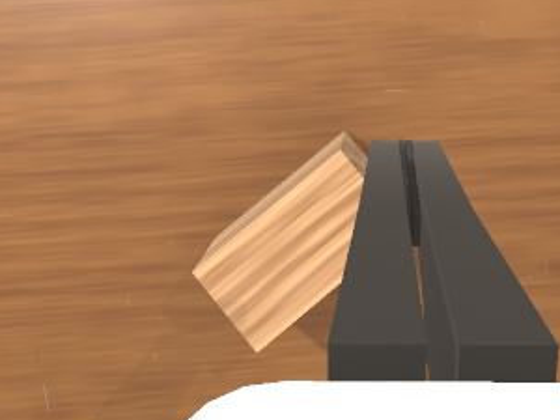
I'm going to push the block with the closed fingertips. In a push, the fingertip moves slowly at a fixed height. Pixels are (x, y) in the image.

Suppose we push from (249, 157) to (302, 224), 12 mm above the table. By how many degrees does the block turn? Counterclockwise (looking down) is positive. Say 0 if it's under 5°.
0

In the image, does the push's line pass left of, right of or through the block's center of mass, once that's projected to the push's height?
Through it

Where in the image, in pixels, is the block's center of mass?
(304, 233)
